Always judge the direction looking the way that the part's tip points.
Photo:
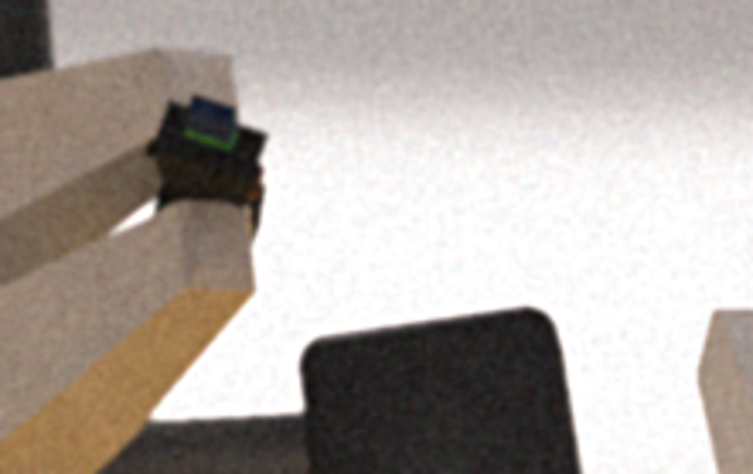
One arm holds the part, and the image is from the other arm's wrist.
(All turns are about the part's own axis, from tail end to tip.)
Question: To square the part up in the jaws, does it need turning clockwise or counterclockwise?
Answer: Clockwise
